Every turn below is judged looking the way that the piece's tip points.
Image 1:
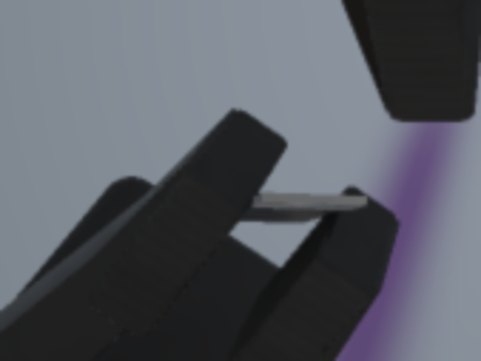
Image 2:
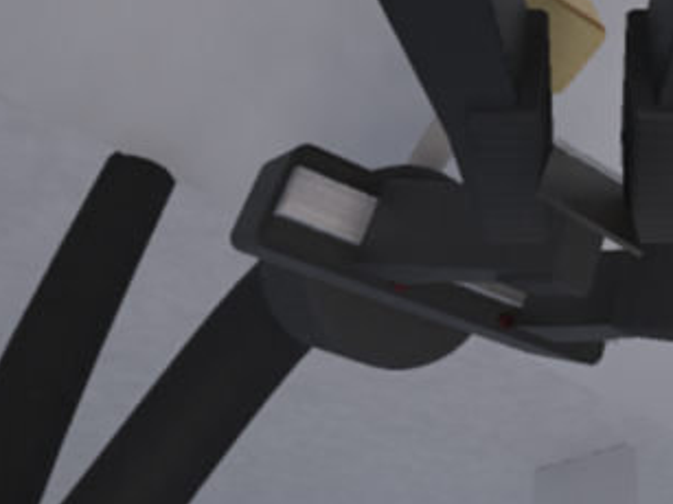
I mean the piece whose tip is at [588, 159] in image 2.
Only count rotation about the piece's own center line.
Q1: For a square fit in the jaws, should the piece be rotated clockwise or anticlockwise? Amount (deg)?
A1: 31 degrees anticlockwise
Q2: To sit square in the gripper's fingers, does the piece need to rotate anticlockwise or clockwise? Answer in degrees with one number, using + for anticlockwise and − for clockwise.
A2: 31
